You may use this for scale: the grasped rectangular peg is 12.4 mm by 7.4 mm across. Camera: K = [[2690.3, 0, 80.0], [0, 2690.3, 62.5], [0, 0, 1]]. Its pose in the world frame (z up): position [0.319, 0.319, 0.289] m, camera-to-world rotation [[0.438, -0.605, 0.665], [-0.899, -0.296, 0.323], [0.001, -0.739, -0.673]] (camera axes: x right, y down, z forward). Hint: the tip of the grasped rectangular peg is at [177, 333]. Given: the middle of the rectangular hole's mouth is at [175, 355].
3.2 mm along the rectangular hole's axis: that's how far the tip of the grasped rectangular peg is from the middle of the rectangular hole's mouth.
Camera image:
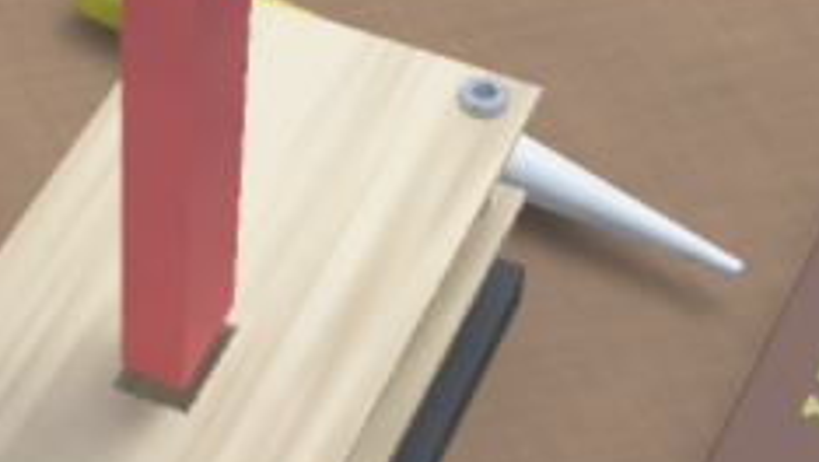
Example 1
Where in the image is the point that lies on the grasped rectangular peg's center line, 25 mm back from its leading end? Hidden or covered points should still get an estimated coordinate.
[182, 192]

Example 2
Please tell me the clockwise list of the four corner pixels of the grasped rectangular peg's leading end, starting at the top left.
[172, 277], [234, 303], [183, 390], [120, 362]

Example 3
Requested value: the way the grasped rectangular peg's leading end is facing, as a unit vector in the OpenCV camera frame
[0.01, 0.64, 0.77]

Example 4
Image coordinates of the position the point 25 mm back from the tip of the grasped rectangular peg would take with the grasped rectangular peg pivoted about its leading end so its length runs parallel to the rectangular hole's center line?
[184, 166]

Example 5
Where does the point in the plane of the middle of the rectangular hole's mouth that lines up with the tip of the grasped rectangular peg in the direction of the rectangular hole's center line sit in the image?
[177, 353]

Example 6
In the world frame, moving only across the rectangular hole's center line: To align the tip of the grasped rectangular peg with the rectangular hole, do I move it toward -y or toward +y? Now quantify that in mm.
0.0 mm

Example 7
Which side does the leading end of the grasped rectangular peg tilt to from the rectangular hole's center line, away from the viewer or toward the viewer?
away

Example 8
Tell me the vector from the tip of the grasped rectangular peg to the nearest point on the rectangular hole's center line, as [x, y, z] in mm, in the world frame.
[-0.4, 0.0, 0.0]

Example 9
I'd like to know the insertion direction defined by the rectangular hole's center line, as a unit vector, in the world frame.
[0.00, 0.00, -1.00]

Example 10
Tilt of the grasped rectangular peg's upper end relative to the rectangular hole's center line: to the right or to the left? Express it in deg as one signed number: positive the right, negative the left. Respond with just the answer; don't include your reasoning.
0

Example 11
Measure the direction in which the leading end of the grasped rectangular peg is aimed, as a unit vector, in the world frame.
[0.13, 0.05, -0.99]
